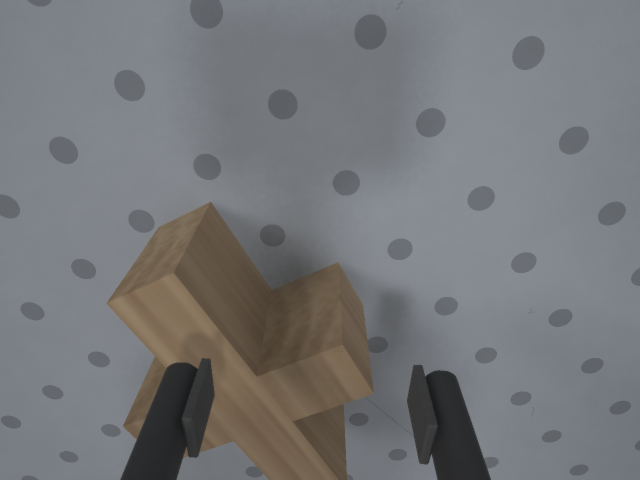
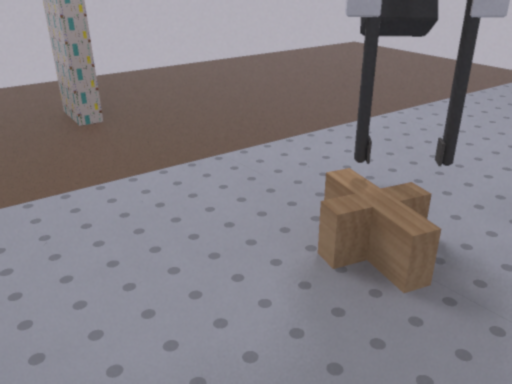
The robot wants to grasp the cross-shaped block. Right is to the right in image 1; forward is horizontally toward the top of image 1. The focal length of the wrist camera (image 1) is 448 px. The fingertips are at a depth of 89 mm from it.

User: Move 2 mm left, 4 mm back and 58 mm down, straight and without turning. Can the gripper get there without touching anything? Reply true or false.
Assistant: false

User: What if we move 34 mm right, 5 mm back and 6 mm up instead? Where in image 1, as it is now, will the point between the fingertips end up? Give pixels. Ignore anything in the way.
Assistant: (485, 420)

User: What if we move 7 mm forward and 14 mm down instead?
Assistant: (312, 306)

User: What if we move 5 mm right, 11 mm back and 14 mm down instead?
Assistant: (333, 369)

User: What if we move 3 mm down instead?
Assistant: (311, 368)

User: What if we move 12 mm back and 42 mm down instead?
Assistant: (315, 300)

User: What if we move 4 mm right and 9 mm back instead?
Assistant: (331, 409)

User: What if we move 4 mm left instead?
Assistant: (290, 378)
